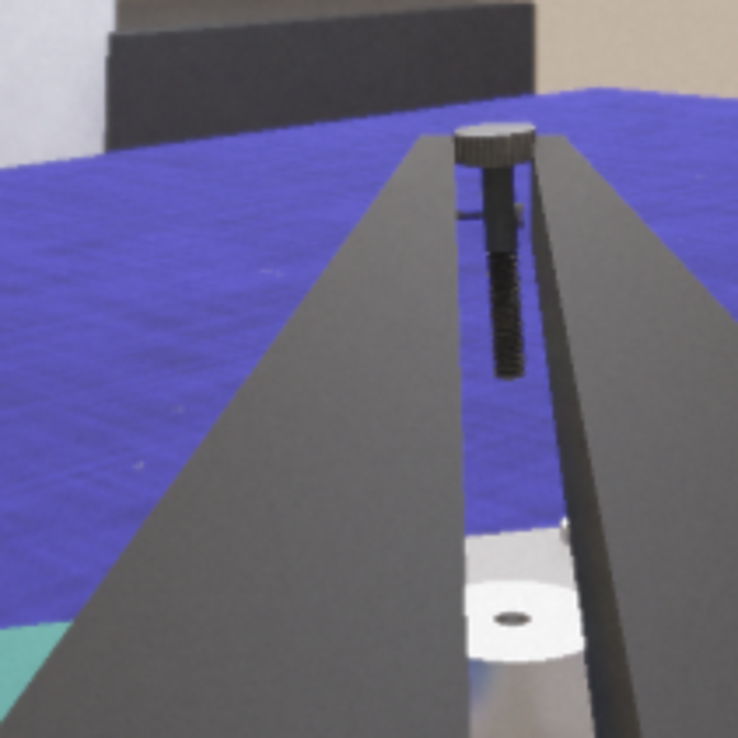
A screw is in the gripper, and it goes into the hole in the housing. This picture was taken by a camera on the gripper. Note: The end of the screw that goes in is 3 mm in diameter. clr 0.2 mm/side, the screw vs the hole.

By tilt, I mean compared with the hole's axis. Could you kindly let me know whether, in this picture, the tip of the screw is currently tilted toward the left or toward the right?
The tip is tilted toward the right.

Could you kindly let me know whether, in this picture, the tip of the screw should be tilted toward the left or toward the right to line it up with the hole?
The tip should be tilted toward the left.

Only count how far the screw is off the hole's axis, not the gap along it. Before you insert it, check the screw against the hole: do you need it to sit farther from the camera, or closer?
Farther

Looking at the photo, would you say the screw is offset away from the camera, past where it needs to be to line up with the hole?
No

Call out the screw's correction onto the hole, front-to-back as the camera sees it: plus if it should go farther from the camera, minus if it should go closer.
+3.6 mm
